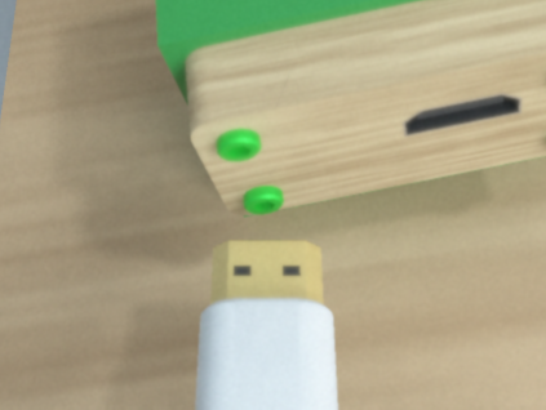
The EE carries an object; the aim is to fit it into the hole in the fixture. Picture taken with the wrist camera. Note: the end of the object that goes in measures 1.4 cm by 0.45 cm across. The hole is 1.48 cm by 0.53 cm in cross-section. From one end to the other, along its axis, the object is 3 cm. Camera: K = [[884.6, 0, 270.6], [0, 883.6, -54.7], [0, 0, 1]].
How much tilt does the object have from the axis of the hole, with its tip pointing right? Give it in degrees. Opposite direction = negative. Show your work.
Tip at x=267, y=247
10 mm back along its center line: x=266, y=324
If it were straight, that would be at x=276, y=325
The difference has a component of 8.7 px left
At about 8.1 px/mm, that's 8.7 / 8.1 = 1.1 mm
Its rear end leans asin(1.1 / 10) = 6° that way, so its tip points right
Answer: +6
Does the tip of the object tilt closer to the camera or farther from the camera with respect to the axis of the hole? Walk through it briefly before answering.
If it were straight, the object would be seen about 67° from end-on
It's seen about 62° from end-on
Its rear end leans 67 - 62 = 5° closer to the camera, so its tip points farther from the camera
Answer: farther
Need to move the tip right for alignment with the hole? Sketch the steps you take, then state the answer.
Tip at x=267, y=247, hole at x=462, y=113
Gap along the axis ≈ 8.6 mm
Pushed straight in, it lands at x=259, y=187
Its miss has a component of 213.1 px left
Scale that way ≈ 7.55 px/mm
Offset = 213.1 / 7.55 = 28.2 mm
Answer: yes
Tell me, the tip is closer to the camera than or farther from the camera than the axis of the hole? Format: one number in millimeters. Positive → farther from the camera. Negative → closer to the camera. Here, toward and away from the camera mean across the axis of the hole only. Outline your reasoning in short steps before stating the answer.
Tip at x=267, y=247, hole at x=462, y=113
Gap along the axis ≈ 8.6 mm
Pushed straight in, it lands at x=259, y=187
Its miss has a component of 33.2 px farther from the camera
Scale that way ≈ 3.62 px/mm
Offset = 33.2 / 3.62 = 9.2 mm
Answer: +9.2
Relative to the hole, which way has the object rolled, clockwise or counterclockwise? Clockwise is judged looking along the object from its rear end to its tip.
clockwise
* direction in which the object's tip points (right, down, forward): [0.00, -0.69, 0.72]
